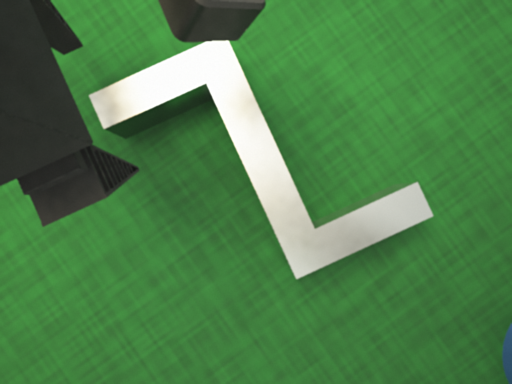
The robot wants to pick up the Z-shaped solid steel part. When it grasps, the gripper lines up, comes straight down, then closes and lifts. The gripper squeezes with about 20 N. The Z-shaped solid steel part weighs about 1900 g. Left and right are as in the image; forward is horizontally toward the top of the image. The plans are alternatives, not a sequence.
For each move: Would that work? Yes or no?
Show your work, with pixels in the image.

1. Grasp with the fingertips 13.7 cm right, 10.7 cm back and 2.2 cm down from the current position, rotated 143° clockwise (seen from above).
Open fingertips: [255, 240] and [362, 298]
Their height above the table: 1.1 cm
Way in: clear.
The fingers overlap it by 2.3 cm from their tips.
They meet a corner or a slope.
That's too steep for friction to hold.
Answer: No

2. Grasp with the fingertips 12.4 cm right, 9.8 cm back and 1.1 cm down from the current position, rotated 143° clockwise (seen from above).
Open fingertips: [235, 229] and [347, 290]
Their height above the table: 2.2 cm
Way in: clear.
The fingers overlap it by 1.2 cm from their tips.
They meet a corner or a slope.
That's too steep for friction to hold.
Answer: No
